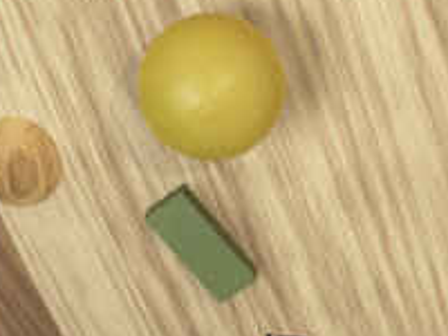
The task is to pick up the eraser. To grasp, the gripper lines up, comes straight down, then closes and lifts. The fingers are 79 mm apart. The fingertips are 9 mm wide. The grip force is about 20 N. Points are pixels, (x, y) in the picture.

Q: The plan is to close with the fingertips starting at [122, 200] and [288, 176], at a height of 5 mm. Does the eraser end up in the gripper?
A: No
